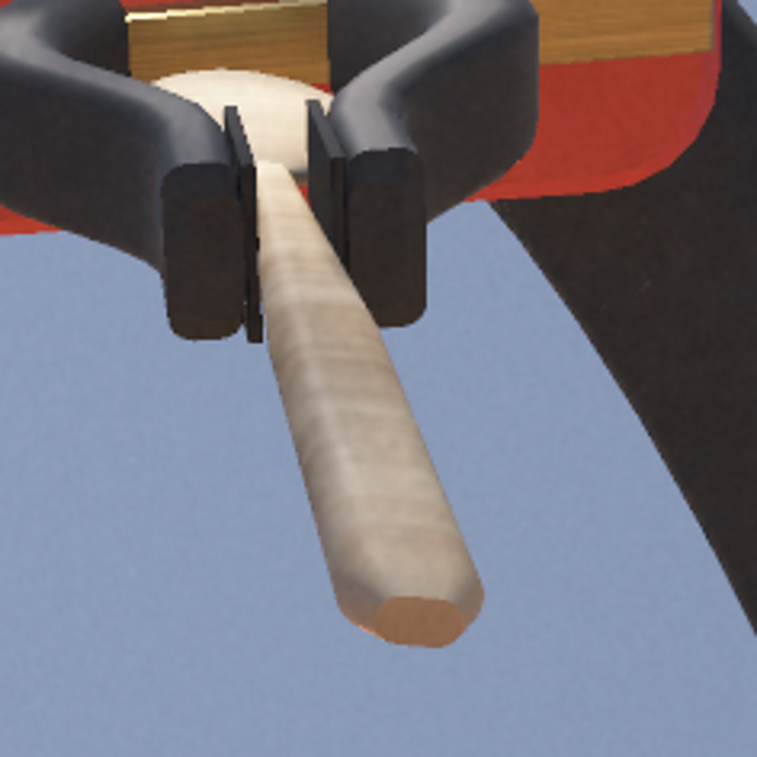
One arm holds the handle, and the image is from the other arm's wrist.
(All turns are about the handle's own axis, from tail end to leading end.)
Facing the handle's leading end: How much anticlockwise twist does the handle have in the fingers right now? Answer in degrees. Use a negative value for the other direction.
-9

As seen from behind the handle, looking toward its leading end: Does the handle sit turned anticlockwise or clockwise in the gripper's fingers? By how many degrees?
Anticlockwise, 9°

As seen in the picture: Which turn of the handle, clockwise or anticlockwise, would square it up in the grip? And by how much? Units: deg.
Anticlockwise, 9°
